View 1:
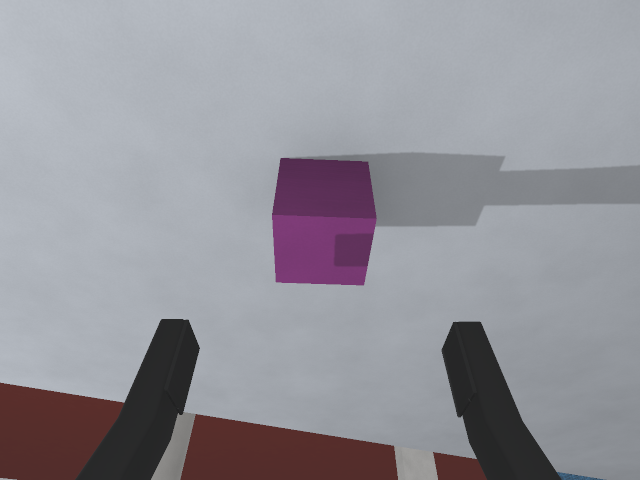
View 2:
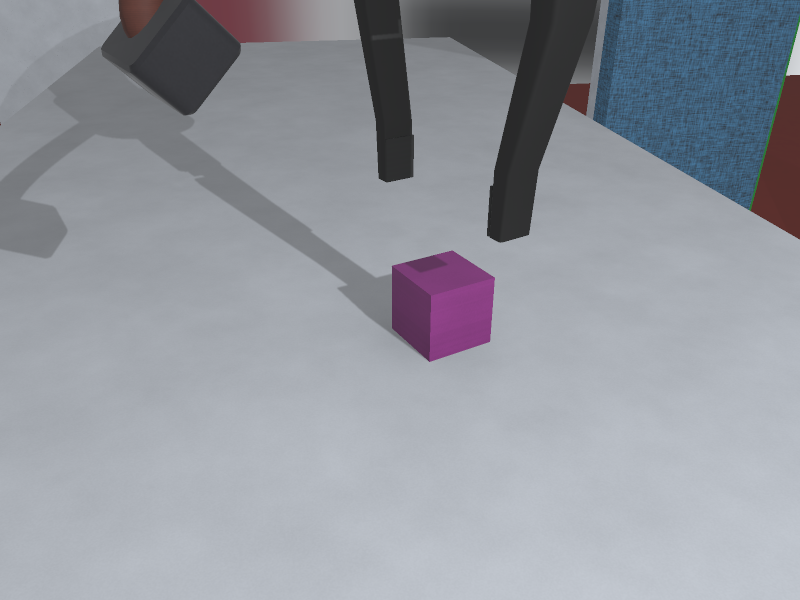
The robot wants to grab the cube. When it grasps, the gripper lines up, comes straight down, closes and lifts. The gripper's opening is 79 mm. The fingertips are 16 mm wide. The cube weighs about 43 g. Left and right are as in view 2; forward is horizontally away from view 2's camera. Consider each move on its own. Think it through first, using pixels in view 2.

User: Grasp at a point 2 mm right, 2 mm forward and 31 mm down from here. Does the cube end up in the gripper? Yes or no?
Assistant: Open fingertips: (404, 235) and (501, 294)
Their height above the table: 40 mm
Way in: clear.
Between the pads: nothing. They close 4 mm short of it.
Answer: No

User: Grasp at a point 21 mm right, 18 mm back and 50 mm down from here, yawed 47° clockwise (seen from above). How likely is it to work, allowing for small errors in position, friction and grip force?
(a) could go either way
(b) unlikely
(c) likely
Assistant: Open fingertips: (476, 362) and (498, 280)
Their height above the table: 21 mm
Way in: clear.
The fingers overlap it by 15 mm from their tips.
They meet a corner or a slope.
That's too steep for friction to hold.
Answer: b

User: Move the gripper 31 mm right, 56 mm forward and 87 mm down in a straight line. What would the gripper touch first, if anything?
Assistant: Path of the gripper's tip: (446, 203) to (487, 307)
Height above the table: 71 mm to -15 mm
After 90 mm, a finger hits the table at (430, 269).
Answer: The table
